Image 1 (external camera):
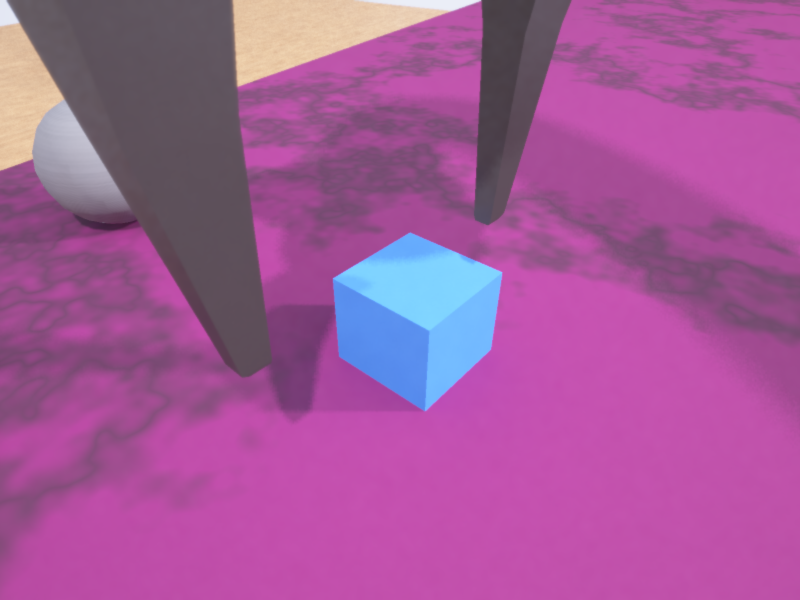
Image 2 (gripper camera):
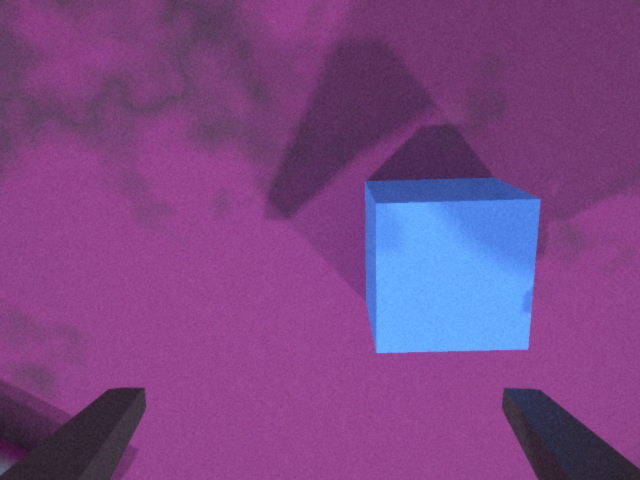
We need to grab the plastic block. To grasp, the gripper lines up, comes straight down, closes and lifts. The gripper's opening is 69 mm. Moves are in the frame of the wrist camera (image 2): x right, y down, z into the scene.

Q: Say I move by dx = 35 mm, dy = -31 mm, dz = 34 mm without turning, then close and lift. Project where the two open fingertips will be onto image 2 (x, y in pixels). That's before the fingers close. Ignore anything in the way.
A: [324, 237] and [591, 237]

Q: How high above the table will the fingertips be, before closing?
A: 11 mm

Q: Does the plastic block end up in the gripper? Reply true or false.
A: true
